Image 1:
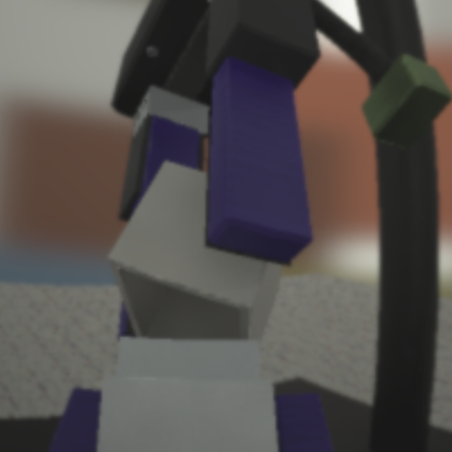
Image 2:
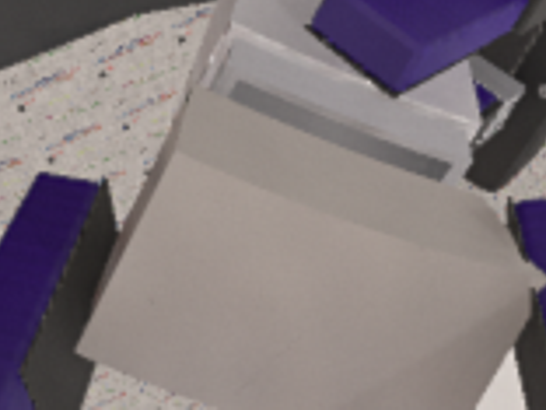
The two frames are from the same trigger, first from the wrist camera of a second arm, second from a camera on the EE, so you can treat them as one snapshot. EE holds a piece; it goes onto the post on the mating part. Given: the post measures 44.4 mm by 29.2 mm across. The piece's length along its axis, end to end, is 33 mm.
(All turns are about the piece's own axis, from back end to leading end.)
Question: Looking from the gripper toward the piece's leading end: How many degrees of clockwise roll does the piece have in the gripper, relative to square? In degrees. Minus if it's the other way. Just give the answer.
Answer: +24.7
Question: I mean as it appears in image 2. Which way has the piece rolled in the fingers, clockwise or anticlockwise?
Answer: Clockwise
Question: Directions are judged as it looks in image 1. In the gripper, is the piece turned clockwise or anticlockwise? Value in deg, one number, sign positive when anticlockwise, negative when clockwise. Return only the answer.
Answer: +24.7
